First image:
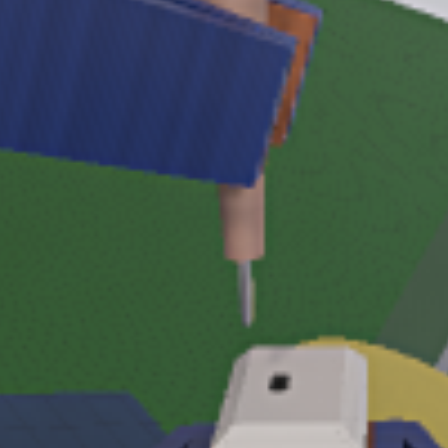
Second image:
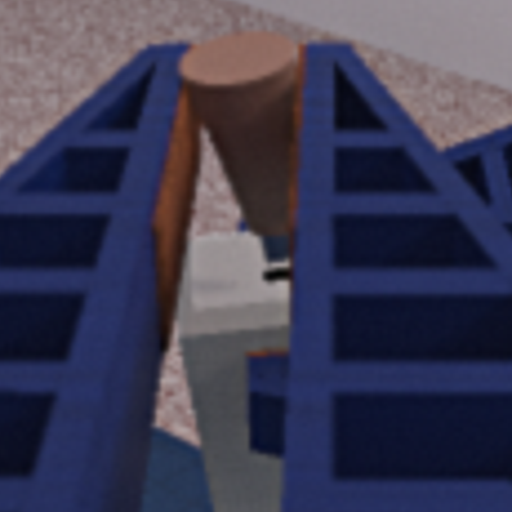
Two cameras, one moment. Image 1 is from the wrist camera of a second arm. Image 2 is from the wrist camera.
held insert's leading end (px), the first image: x=247, y=319
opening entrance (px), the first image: x=279, y=382
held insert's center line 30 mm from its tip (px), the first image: x=231, y=11
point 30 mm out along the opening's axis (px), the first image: x=265, y=85
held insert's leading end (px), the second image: x=282, y=258
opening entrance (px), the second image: x=283, y=274
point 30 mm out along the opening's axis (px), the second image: x=262, y=104
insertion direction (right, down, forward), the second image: [0.07, 0.75, 0.66]
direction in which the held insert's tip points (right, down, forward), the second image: [0.13, 0.74, 0.66]
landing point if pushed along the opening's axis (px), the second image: x=286, y=293
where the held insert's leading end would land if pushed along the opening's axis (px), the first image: x=251, y=383
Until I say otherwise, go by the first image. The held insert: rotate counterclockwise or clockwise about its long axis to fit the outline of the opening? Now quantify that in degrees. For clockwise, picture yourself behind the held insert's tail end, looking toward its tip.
Hard to tell from this view: somewhere between 19° clockwise and 11° counterclockwise. I'd look again from closer, or from another side.
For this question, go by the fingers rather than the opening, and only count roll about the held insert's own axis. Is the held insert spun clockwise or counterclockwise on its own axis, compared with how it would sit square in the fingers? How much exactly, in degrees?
Unclear from this view: somewhere between 10° clockwise and 20° counterclockwise. I'd look again from closer, or from another side.
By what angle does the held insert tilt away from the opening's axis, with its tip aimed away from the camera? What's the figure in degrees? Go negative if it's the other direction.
-3
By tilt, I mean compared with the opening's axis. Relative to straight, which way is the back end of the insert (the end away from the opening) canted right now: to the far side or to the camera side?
Far side
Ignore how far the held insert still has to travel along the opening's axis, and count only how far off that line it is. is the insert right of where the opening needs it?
no
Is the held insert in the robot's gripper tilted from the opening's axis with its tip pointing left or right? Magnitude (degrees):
0°
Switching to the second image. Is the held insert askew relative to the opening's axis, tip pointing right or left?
right
